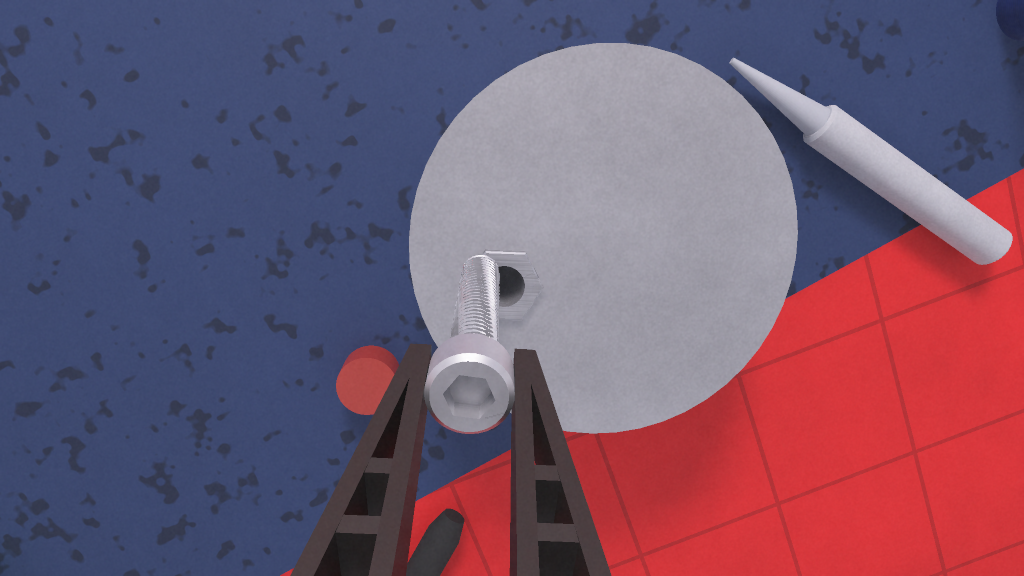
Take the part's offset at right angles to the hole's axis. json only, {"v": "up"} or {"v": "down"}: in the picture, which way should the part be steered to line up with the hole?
{"v": "down"}
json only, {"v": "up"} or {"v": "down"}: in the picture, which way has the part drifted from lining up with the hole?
{"v": "up"}
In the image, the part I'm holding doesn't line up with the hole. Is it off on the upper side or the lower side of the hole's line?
upper
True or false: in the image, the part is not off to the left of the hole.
False
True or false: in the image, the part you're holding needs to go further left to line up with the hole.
False
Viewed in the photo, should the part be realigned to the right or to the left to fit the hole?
Right
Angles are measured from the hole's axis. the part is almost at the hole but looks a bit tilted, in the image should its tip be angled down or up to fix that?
its tip should be angled down.
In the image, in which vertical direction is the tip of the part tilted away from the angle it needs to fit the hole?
Up
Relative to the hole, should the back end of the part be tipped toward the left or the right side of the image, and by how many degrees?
Toward the right side, 4 degrees
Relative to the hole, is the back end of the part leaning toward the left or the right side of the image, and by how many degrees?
Toward the left side, 4 degrees
